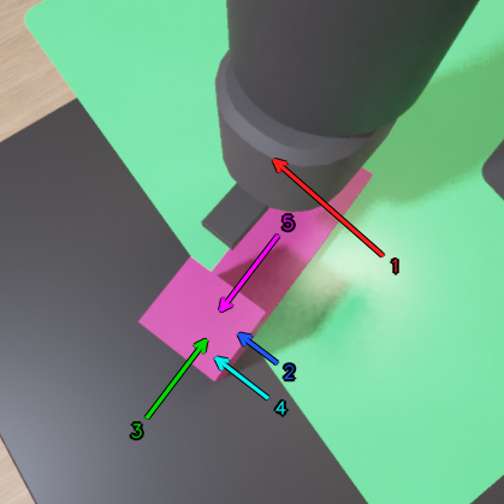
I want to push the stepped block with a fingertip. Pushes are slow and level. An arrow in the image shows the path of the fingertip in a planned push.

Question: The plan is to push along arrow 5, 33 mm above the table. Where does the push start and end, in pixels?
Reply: From (277, 236) to (221, 309)

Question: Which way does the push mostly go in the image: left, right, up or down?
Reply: down

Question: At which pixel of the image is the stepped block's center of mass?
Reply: (238, 290)

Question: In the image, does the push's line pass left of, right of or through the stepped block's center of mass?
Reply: Through it

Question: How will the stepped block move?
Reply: It slides along with almost no turn.
